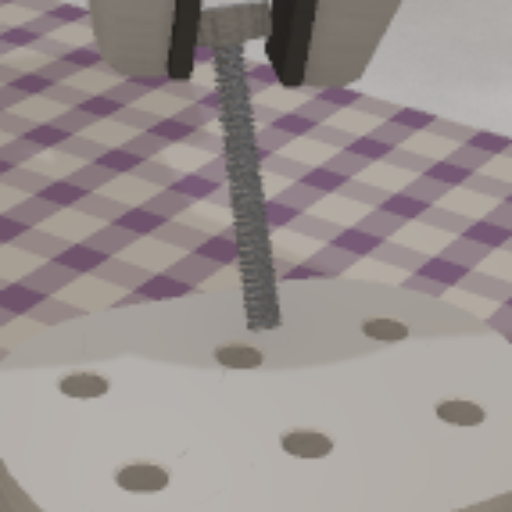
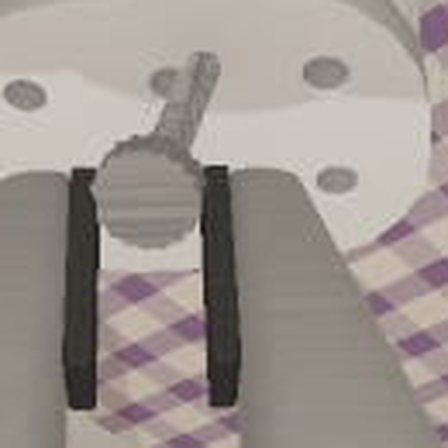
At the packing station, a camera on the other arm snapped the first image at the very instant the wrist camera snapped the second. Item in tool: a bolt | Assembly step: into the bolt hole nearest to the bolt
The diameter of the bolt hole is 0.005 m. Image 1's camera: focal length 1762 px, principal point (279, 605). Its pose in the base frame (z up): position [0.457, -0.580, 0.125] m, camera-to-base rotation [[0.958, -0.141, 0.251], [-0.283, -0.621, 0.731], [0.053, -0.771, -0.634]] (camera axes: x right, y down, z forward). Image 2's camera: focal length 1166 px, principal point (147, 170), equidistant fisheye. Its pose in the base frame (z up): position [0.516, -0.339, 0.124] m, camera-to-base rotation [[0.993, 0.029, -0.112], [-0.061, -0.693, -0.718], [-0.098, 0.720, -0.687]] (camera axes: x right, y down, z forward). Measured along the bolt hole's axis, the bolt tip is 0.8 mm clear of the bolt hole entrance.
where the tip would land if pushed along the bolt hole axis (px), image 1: (264, 332)
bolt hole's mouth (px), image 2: (171, 86)
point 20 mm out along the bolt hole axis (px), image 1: (247, 179)
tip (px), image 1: (264, 326)
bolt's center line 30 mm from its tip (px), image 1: (225, 36)
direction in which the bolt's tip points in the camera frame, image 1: [0.13, 0.93, 0.35]

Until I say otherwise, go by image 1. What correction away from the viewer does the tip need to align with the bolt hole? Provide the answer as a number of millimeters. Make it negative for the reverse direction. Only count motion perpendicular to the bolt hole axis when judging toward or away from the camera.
-4.7
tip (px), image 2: (203, 66)
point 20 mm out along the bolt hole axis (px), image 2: (155, 220)
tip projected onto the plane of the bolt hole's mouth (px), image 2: (203, 62)
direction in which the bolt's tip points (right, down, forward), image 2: [0.19, -0.42, 0.89]
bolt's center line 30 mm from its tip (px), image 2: (151, 186)
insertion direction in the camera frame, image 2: [0.10, -0.72, 0.69]

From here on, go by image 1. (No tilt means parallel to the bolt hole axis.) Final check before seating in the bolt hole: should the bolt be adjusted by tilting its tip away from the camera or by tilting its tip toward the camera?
It should be adjusted by tilting its tip 19° away from the camera.

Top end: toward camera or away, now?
away
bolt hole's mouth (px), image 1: (240, 354)

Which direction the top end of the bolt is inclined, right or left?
It is inclined to the left.
